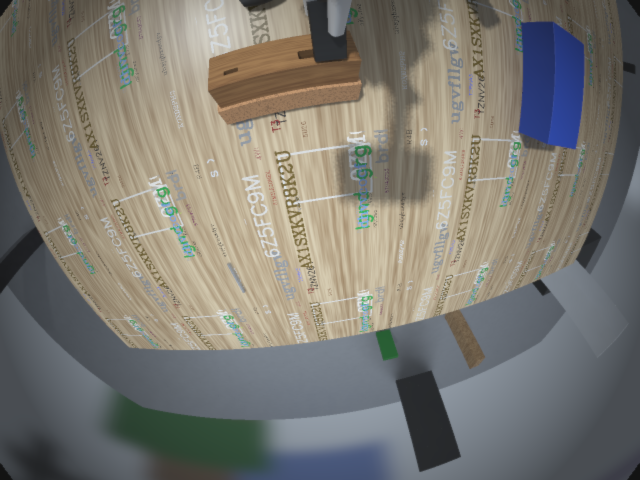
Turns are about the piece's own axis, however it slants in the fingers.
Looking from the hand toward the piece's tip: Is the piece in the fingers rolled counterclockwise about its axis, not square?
no
